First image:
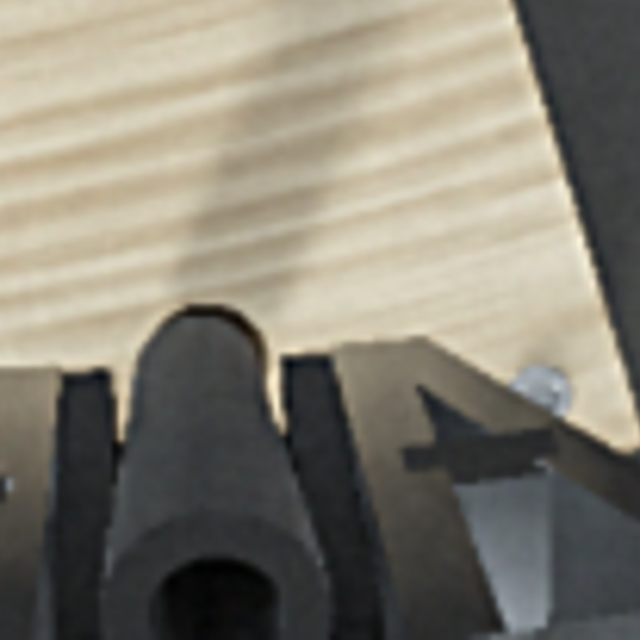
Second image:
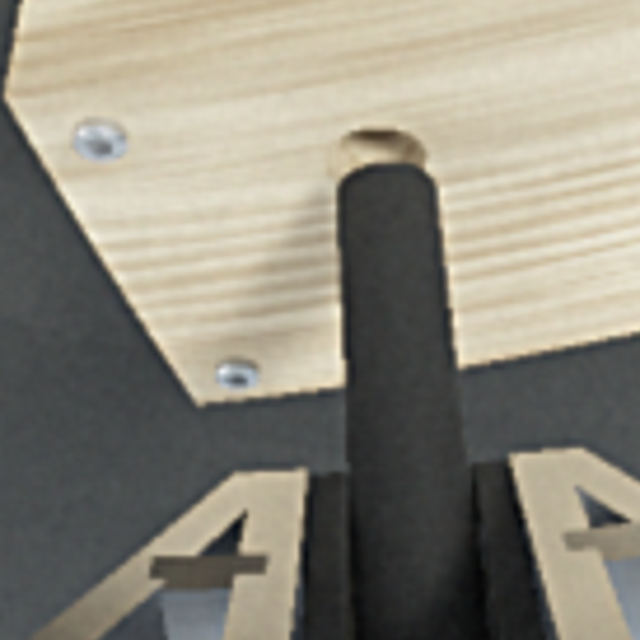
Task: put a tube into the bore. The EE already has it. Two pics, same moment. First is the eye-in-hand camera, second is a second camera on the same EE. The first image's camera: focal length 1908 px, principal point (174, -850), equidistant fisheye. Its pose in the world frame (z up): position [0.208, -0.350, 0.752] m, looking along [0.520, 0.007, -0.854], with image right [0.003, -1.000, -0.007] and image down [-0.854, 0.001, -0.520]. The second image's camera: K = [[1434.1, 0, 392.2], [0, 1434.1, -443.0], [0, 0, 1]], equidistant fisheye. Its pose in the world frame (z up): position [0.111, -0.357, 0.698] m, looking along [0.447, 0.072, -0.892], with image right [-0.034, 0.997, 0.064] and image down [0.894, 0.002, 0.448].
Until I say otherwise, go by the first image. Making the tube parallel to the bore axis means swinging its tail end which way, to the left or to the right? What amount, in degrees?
left, 0.4°

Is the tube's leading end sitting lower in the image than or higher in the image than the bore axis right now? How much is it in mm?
0 mm

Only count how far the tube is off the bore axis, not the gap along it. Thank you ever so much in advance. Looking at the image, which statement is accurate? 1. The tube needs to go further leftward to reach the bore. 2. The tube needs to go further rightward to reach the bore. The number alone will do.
2

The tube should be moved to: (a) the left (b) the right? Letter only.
b

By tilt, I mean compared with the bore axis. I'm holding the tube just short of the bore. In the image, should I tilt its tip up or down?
Down

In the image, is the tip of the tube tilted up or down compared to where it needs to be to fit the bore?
up

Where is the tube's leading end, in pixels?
(196, 374)

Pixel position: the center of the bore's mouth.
(206, 362)

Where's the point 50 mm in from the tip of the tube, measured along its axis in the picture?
(214, 583)

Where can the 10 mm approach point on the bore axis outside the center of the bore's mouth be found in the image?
(208, 377)

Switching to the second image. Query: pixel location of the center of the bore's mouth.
(375, 160)

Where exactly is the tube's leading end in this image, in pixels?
(387, 194)

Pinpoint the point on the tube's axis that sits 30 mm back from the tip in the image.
(415, 552)

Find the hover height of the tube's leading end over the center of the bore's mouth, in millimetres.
4 mm

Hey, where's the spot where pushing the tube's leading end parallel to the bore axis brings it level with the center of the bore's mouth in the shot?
(383, 156)

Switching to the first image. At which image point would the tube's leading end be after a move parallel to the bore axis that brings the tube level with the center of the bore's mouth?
(196, 369)
